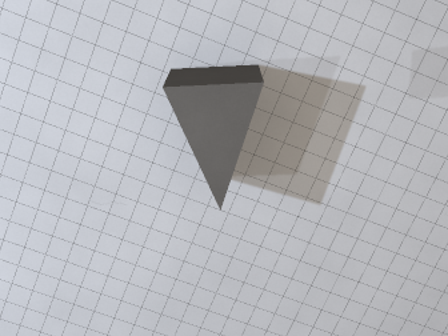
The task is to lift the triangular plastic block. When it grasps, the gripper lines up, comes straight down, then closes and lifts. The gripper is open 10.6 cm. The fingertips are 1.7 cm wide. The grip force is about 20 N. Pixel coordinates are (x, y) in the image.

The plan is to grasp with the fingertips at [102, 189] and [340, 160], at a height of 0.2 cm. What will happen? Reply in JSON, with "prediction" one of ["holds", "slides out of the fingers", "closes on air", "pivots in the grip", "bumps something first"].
{"prediction": "holds"}
